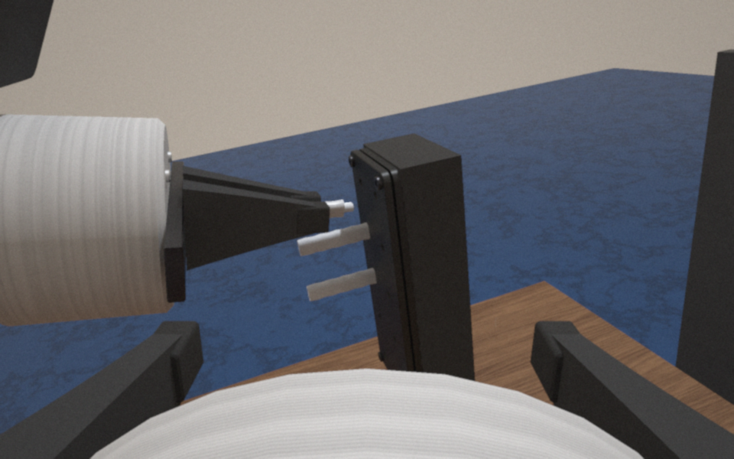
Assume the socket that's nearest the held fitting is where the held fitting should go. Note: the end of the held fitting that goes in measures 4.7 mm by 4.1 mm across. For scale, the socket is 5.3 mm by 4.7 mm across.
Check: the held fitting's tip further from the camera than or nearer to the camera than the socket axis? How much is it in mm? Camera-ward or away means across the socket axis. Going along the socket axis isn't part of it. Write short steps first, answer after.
Tip at [352, 207], socket at [375, 195]
Gap along the axis ≈ 12.3 mm
Pushed straight in, it lands at [376, 201]
Its miss has a component of 0.6 px further from the camera
Scale that way ≈ 0.53 px/mm
Offset = 0.6 / 0.53 = 1.1 mm
So: 1.1 mm further
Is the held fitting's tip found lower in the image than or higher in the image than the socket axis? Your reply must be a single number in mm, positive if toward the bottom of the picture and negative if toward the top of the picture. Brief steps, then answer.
Tip at [352, 207], socket at [375, 195]
Gap along the axis ≈ 12.3 mm
Pushed straight in, it lands at [376, 201]
Its miss has a component of 5.7 px toward the bottom of the picture
Scale that way ≈ 2.05 px/mm
Offset = 5.7 / 2.05 = 2.8 mm
So: 2.8
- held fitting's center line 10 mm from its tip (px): [332, 209]
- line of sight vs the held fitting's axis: 75 degrees
